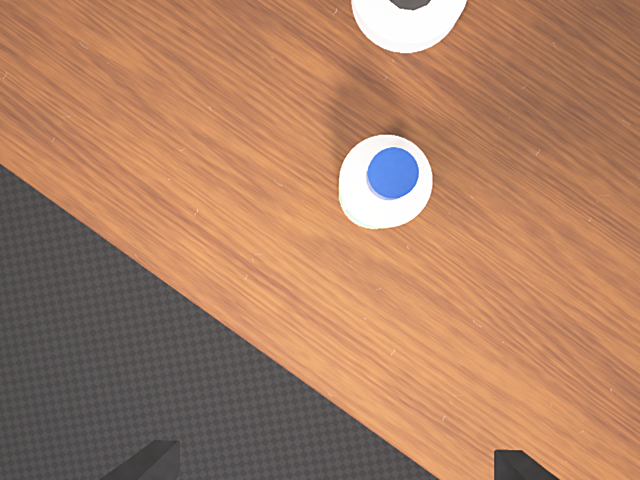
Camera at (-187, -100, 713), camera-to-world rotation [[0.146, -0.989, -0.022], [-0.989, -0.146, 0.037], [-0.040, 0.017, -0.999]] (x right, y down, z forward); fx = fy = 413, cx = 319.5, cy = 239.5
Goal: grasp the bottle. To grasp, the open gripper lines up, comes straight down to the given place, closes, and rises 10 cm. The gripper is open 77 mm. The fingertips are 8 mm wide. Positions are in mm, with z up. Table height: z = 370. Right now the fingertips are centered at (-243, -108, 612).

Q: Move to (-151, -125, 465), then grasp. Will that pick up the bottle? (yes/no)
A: yes

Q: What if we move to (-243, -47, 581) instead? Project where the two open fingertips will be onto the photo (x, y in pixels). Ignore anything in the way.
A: (35, 373) and (266, 378)

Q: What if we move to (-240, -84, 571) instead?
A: (159, 373) and (379, 378)

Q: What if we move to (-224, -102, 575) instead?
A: (211, 338) and (440, 342)

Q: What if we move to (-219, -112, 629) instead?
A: (186, 391) and (564, 399)

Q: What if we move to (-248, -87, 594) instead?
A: (132, 426) and (394, 433)

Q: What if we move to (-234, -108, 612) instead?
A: (184, 422) and (499, 430)

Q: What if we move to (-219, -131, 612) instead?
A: (282, 374) and (604, 381)
